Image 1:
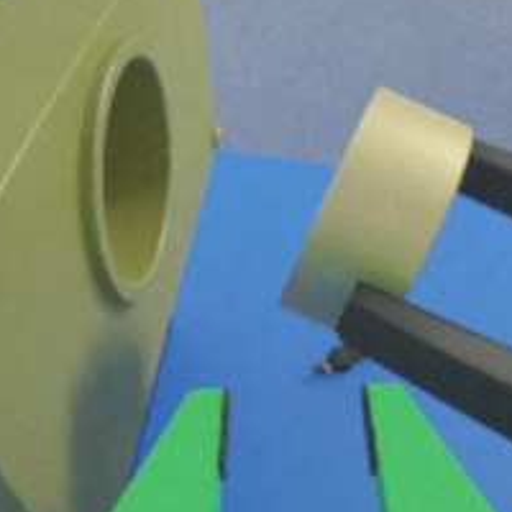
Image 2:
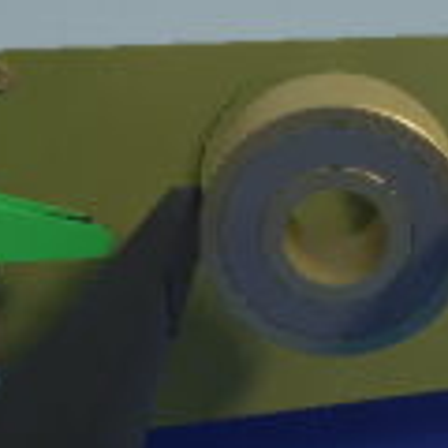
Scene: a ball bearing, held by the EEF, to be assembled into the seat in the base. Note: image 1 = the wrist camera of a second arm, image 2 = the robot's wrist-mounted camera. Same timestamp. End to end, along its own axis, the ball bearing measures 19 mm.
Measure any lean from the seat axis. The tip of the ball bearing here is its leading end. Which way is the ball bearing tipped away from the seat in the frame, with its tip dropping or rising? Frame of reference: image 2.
rising
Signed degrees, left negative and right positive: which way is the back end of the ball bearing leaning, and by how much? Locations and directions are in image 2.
-14°
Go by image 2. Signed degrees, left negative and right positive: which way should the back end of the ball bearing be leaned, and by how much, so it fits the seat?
+14°
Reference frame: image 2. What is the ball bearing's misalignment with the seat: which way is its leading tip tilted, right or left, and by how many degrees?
Right, 14 degrees
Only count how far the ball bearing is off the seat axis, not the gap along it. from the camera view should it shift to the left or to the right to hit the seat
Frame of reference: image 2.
to the right
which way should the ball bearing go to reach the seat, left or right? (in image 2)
right
